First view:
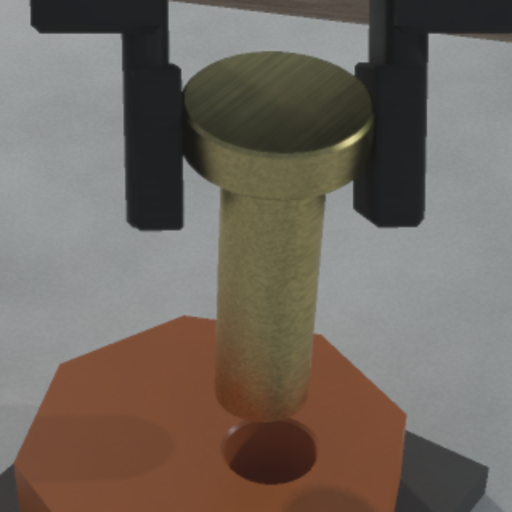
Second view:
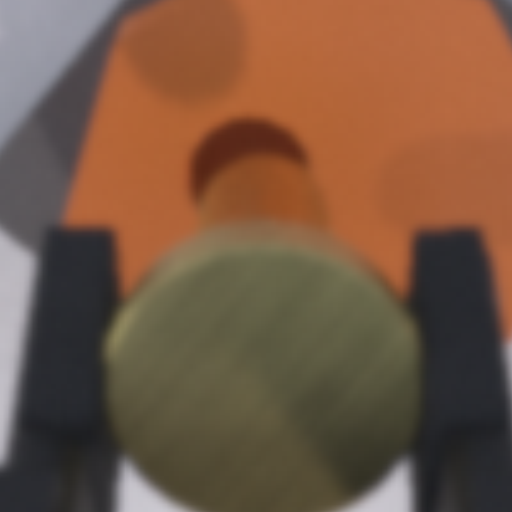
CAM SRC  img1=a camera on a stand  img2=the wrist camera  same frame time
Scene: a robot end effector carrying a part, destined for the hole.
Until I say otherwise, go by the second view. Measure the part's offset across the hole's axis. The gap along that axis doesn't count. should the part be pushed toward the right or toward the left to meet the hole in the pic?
toward the left
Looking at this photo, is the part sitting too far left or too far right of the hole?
It's sitting too far right.
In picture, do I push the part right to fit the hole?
No
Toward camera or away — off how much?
2 mm away from the camera.
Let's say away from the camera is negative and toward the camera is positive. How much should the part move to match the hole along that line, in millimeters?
+2 mm
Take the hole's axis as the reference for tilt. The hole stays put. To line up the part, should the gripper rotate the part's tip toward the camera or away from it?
Rotate the tip 2° toward the camera.
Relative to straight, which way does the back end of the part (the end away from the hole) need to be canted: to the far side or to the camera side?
Far side
